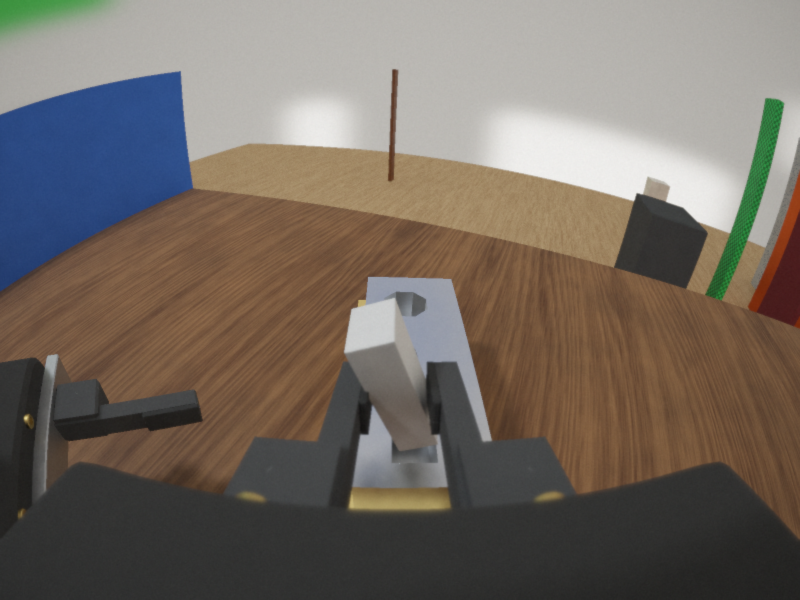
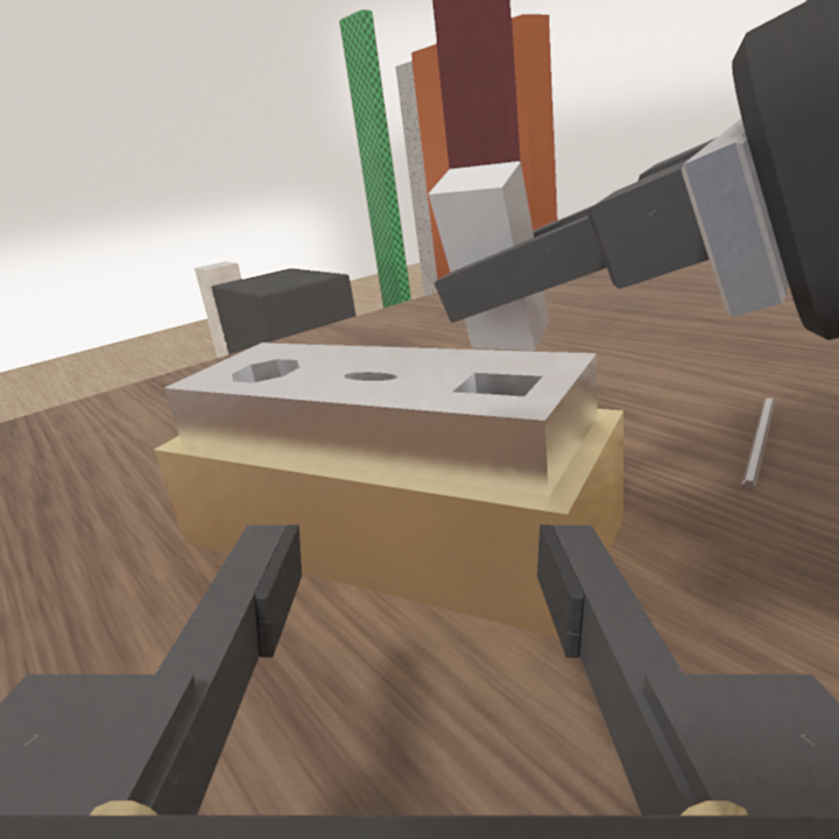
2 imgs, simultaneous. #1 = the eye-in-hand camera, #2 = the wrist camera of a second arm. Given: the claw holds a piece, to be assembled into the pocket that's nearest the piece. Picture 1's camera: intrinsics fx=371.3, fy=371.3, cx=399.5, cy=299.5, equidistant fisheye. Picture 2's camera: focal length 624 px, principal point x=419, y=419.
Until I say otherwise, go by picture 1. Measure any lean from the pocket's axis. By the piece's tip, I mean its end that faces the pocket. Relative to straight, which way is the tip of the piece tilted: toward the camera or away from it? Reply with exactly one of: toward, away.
away

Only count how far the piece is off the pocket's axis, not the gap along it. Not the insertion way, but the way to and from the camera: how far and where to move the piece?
4.3 mm farther from the camera

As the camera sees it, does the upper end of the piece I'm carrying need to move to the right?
Yes

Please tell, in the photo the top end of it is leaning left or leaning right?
left

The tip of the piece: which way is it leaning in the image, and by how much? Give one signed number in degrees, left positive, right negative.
-19°

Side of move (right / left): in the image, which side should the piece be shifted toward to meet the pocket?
Left
